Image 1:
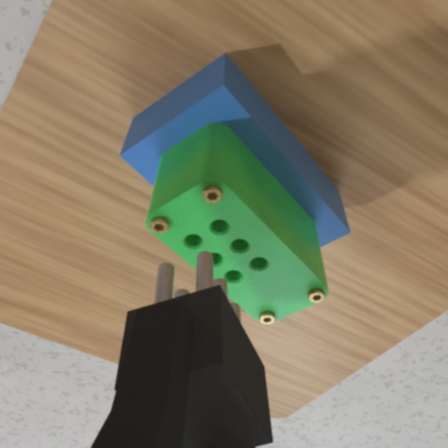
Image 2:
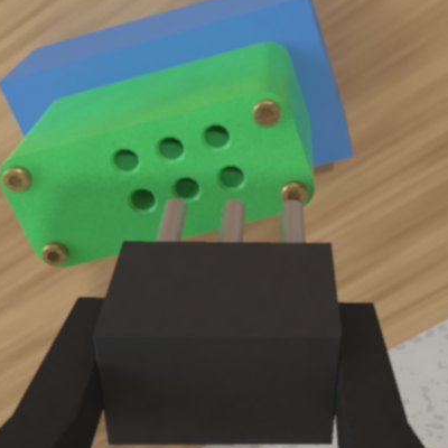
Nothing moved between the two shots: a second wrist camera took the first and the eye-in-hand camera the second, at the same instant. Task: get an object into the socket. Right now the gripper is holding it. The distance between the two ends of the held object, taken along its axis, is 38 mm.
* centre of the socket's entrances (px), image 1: [226, 253]
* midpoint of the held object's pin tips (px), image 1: [200, 288]
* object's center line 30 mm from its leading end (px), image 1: [199, 385]
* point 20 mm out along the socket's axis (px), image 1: [225, 299]
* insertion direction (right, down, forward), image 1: [0.00, -0.55, 0.83]
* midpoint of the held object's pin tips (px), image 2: [234, 231]
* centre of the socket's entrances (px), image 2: [178, 170]
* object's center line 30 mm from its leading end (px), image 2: [223, 351]
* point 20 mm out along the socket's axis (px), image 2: [164, 217]
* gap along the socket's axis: 27.3 mm
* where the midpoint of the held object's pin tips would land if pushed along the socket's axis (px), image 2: [243, 164]
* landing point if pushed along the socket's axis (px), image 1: [205, 224]

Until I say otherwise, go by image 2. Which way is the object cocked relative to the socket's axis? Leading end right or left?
left

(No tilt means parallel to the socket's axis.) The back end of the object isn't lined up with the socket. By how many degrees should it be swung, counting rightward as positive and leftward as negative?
-2°

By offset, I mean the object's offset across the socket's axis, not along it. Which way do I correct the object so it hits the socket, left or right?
left

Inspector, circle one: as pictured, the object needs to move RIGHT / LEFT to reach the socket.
Left

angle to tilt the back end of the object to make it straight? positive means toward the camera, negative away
+4°

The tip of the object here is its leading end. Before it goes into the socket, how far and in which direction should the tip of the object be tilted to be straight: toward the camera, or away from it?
4° away from the camera

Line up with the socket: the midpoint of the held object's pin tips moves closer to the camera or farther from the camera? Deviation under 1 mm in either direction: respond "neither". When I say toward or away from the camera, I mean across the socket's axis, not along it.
farther

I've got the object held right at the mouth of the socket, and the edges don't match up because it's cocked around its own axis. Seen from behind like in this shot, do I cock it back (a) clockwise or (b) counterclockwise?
b

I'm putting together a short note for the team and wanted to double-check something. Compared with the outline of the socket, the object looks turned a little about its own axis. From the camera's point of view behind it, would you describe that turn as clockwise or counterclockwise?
Clockwise
